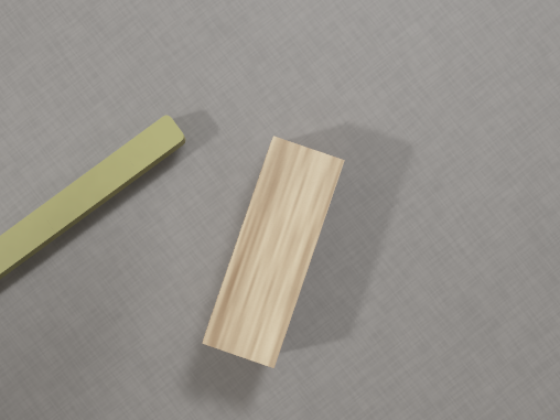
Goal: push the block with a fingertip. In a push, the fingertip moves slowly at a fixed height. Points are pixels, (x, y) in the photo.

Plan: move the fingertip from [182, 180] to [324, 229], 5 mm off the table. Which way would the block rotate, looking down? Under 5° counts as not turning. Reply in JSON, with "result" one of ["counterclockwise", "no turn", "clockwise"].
{"result": "clockwise"}
